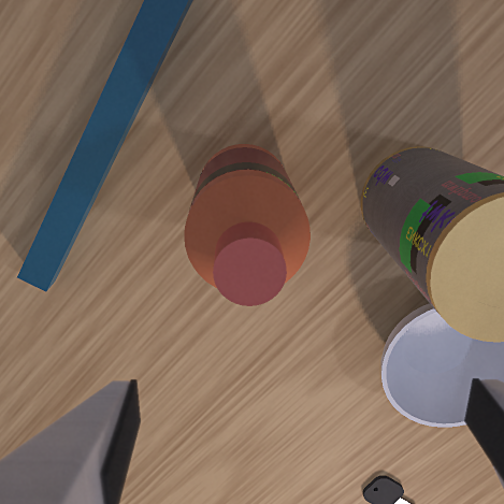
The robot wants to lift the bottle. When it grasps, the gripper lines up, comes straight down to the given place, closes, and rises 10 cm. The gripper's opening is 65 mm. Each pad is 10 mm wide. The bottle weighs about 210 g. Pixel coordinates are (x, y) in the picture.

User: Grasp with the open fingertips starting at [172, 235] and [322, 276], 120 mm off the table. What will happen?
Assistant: It's held firmly, and lifts cleanly.
